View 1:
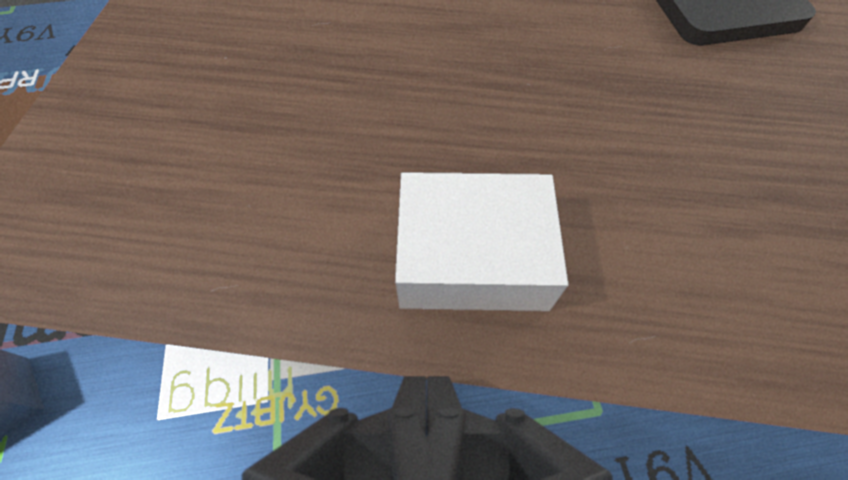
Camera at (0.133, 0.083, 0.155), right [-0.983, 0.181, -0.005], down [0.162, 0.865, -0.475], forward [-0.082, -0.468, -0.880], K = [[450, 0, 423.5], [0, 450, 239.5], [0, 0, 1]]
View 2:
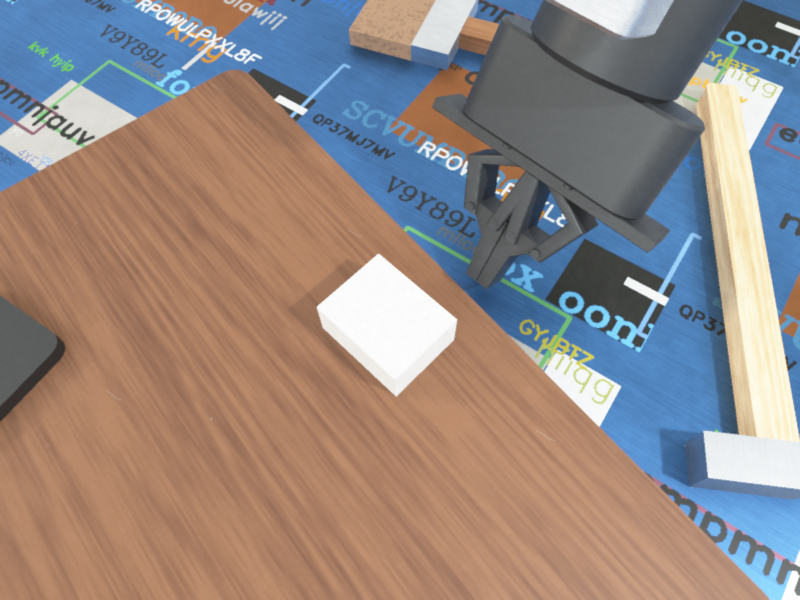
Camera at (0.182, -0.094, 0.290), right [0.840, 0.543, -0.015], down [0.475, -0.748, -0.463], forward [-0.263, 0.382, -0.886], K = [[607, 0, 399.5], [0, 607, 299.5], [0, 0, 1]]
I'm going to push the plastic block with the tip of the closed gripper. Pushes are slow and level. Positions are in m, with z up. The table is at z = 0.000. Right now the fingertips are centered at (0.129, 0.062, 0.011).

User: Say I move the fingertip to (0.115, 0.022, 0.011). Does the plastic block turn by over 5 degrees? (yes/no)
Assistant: yes

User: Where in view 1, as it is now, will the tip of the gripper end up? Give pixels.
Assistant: (444, 275)

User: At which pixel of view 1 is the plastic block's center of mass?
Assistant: (475, 241)

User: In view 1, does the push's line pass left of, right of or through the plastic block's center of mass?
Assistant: Left of it
